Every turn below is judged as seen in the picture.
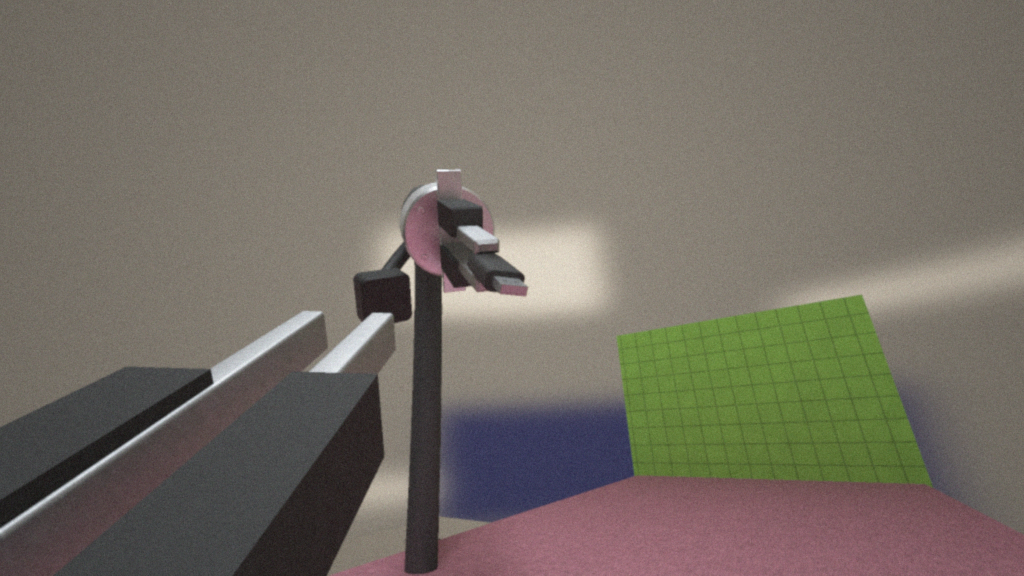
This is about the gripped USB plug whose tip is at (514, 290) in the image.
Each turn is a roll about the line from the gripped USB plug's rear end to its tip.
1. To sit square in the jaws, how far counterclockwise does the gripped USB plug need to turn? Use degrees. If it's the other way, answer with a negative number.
12

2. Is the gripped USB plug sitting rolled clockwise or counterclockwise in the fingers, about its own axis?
Clockwise
